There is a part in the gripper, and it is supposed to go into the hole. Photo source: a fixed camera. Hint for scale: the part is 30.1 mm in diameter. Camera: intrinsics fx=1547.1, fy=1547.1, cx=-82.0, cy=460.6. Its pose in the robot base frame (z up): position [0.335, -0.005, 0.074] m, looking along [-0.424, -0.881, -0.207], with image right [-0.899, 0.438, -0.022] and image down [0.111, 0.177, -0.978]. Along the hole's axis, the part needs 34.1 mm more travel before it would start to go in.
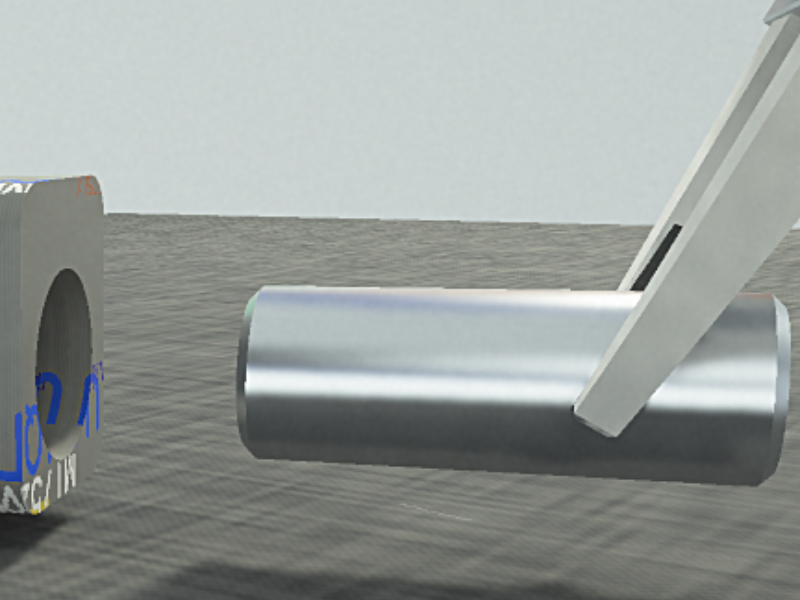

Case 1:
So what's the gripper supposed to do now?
It's lined up and straight, so slide it straight in.
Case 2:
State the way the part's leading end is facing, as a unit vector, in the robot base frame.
[0.66, -0.75, 0.00]
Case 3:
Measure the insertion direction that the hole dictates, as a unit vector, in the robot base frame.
[0.66, -0.75, 0.00]
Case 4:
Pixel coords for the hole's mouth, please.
(65, 364)
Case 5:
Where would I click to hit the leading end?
(250, 372)
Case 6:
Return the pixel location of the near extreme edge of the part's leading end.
(236, 371)
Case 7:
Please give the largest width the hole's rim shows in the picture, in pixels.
192
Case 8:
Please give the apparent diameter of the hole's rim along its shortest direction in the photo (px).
56
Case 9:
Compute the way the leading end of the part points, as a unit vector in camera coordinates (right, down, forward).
[-0.92, -0.06, 0.38]
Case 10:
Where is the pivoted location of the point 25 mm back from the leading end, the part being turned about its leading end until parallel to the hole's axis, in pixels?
(399, 377)
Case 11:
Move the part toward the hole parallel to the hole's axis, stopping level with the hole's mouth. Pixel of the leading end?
(63, 365)
